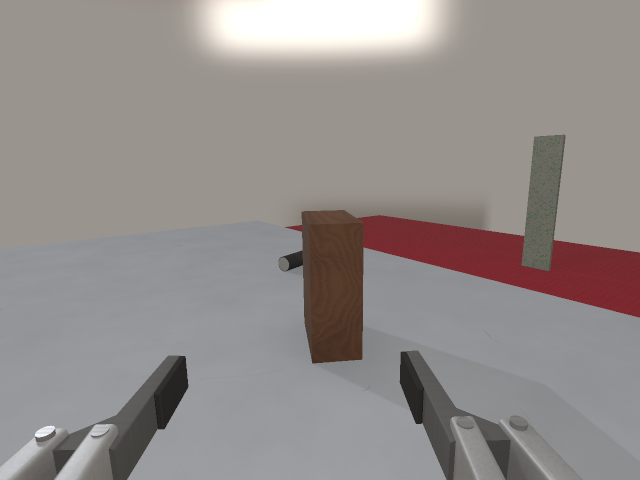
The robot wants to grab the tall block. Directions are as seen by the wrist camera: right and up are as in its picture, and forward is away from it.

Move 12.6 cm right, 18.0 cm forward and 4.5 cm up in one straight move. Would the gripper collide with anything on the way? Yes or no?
Yes
